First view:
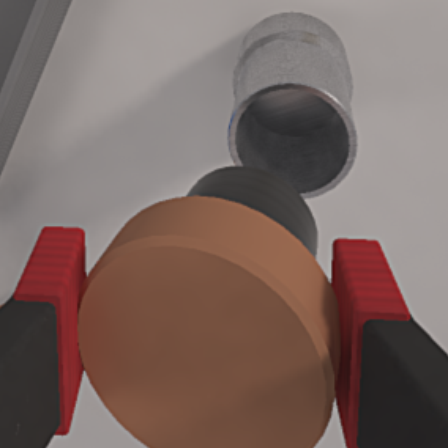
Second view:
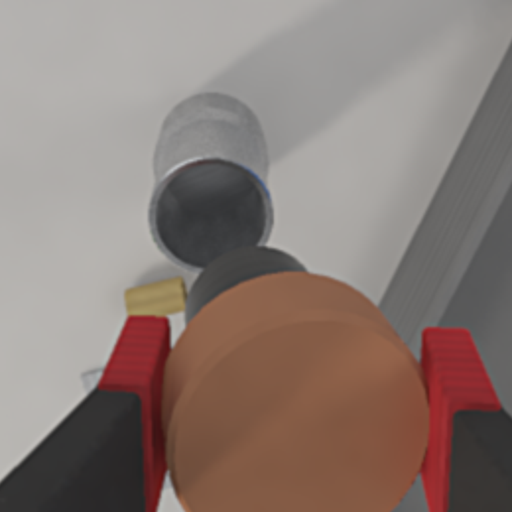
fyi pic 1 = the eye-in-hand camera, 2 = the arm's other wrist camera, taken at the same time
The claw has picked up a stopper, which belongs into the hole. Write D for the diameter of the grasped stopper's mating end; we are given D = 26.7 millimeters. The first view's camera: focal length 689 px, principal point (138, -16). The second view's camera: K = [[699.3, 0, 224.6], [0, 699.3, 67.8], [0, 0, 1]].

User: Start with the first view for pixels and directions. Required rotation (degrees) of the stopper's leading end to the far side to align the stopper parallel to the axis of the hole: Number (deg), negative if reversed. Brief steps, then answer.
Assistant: Leading end at (248, 229)
30 mm back along its center line: (204, 337)
If it were straight, that would be at (235, 341)
The difference has a component of 2.9 px to the far side
At about 6.07 px/mm, that's 2.9 / 6.07 = 0.5 mm
Its rear end leans asin(0.5 / 30) = 1° that way, so its leading end points to the near side
So: 1

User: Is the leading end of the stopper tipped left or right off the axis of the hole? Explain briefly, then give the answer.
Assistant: Leading end at (248, 229)
30 mm back along its center line: (204, 337)
If it were straight, that would be at (235, 341)
The difference has a component of 31.4 px left
At about 7.07 px/mm, that's 31.4 / 7.07 = 4.4 mm
Its rear end leans asin(4.4 / 30) = 8° that way, so its leading end points right
So: right

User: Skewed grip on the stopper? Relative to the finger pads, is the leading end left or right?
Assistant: right
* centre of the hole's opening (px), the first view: (291, 142)
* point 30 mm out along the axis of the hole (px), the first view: (290, 204)
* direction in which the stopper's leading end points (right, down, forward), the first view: [0.36, -0.20, 0.91]
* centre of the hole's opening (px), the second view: (210, 217)
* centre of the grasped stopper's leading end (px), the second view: (252, 310)
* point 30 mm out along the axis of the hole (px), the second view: (210, 275)
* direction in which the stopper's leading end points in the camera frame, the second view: [-0.17, -0.16, 0.97]
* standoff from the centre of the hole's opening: 42.1 mm
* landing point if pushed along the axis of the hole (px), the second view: (242, 220)
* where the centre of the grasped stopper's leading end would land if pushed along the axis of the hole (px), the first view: (259, 136)

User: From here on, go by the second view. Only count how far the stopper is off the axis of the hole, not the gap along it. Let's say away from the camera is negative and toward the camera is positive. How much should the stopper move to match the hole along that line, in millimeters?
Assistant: +1.2 mm

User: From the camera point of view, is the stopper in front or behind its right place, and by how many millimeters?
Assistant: Behind, 1.2 mm
